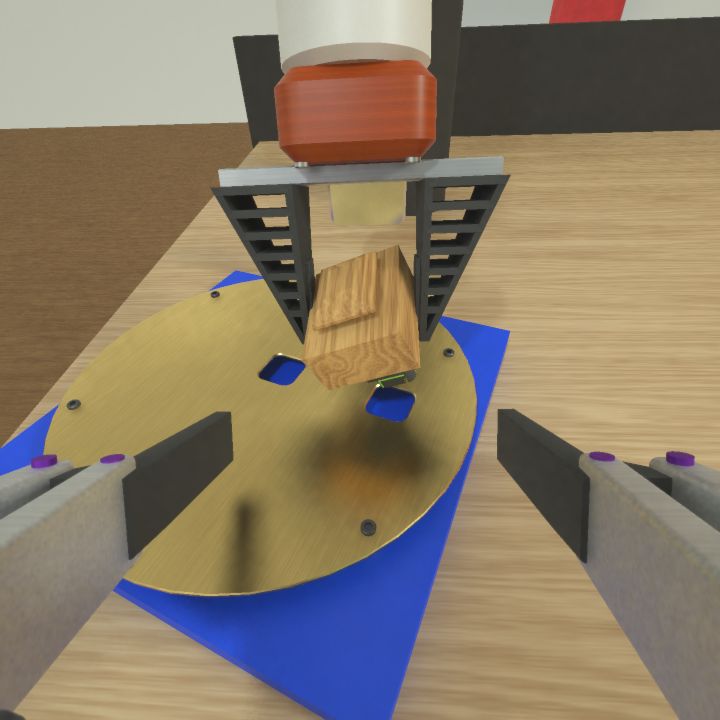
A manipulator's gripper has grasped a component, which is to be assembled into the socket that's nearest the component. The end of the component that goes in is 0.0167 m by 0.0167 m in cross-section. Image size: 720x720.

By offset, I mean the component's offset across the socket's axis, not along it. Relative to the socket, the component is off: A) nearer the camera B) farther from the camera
B
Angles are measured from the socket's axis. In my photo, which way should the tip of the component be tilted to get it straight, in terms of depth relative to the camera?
Toward the camera
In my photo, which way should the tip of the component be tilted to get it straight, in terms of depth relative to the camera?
Toward the camera
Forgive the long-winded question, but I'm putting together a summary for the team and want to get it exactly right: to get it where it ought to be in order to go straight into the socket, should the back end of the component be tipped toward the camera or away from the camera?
Away
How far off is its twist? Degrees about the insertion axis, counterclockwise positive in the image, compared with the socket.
+20
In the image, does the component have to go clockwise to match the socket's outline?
Yes.
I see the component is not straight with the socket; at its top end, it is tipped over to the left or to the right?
It is tipped to the left.
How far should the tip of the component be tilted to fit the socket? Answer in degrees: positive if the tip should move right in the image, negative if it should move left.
-23°
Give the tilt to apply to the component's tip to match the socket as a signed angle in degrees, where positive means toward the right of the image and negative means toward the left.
-23°
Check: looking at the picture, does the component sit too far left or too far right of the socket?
Too far right
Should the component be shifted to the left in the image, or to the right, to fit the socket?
It should be shifted to the left.
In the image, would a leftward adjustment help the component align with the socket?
Yes
